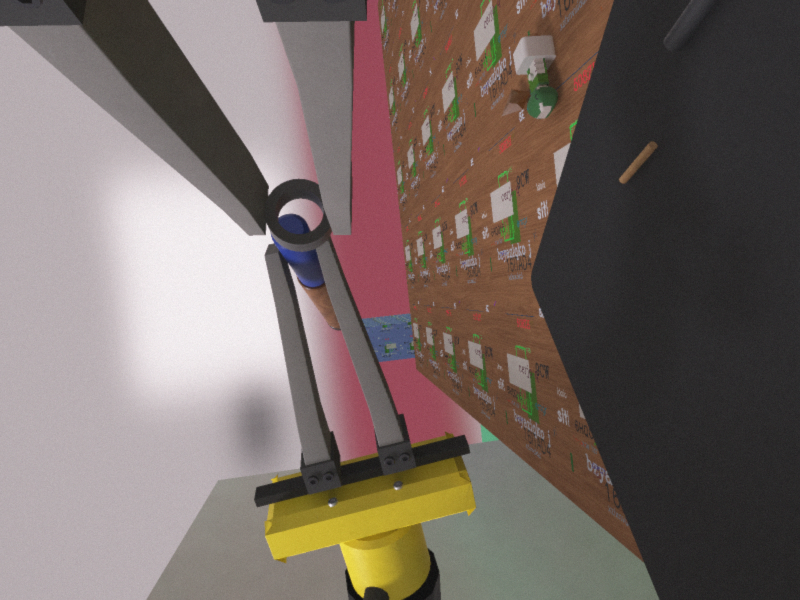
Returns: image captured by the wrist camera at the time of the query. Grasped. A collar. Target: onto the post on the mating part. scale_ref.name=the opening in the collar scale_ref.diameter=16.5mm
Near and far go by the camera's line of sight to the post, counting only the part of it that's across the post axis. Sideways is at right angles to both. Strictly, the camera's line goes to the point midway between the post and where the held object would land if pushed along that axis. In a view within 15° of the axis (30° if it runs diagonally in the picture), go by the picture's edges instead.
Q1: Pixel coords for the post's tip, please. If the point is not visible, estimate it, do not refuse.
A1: (288,229)
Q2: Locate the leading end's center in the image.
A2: (301,220)
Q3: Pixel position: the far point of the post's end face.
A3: (282,217)
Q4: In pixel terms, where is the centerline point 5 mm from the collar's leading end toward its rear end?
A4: (300,215)
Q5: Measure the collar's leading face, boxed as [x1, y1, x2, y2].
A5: [267, 189, 334, 251]
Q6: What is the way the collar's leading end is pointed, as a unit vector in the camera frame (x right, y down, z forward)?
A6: [-0.11, 0.18, 0.98]
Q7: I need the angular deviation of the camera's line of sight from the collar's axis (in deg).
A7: 18.6°
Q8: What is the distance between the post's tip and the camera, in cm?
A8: 24.0 cm
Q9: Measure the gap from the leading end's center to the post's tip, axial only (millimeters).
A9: 26.9 mm
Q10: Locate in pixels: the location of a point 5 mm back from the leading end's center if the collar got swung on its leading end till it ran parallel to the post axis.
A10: (298,214)
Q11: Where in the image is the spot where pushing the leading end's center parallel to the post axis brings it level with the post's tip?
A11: (313,244)
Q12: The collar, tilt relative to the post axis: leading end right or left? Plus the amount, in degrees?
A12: left, 4.7°
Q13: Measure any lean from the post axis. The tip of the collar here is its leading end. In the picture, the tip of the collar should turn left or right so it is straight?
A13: right
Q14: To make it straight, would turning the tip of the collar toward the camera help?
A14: Yes
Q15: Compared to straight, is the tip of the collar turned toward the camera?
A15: No
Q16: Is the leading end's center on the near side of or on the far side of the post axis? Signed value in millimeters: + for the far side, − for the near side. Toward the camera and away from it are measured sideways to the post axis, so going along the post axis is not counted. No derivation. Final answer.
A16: -11.0
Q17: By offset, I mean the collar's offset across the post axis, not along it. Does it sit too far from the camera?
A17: No.
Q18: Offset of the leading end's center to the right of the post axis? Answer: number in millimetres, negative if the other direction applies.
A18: 6.0
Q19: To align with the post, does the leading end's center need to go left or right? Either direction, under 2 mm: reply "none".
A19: left
